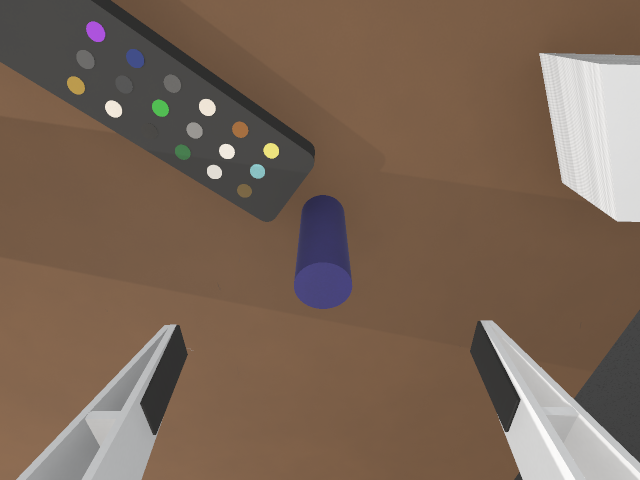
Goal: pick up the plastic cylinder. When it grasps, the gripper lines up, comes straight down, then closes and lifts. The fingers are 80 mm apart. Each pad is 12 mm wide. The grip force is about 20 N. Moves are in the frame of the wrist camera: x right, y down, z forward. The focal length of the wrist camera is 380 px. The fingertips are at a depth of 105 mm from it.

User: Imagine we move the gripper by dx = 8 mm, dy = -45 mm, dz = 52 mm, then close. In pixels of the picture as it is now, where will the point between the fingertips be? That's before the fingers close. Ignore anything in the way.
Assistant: (345, 196)

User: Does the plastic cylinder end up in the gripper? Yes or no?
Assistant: No
